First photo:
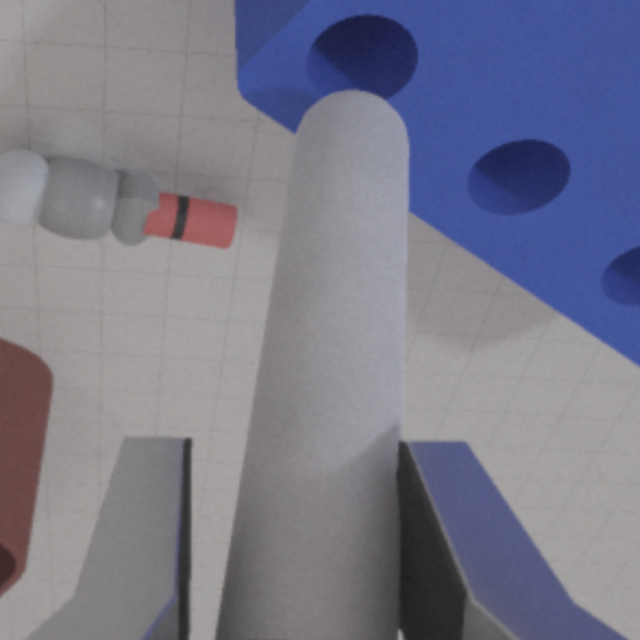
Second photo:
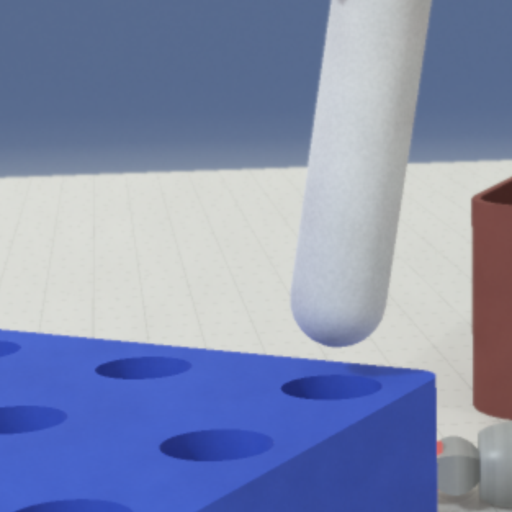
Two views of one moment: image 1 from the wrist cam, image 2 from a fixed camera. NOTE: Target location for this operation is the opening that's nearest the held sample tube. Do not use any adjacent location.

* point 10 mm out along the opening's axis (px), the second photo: (330, 334)
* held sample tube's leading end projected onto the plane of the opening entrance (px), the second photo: (332, 379)
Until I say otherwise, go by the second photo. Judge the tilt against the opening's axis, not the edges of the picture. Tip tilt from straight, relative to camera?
2° toward the camera.
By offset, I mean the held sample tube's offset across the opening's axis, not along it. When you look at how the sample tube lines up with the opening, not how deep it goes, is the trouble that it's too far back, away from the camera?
Yes
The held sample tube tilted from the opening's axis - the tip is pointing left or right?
left
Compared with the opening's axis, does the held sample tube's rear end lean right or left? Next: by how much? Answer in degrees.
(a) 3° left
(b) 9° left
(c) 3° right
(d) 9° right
d
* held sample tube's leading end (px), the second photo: (331, 345)
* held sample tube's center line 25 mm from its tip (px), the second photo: (350, 216)
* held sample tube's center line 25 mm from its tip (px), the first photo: (345, 213)
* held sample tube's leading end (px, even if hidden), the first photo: (354, 113)
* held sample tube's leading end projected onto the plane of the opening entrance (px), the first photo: (349, 90)
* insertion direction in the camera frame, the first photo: [0.02, -0.66, 0.75]
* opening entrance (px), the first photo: (361, 62)
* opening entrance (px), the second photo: (331, 387)
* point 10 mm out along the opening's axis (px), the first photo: (369, 97)
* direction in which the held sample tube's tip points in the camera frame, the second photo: [-0.15, 0.98, 0.11]
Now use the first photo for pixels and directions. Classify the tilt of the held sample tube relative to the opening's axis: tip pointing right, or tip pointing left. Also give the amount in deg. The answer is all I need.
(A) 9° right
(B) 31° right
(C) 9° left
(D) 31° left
A
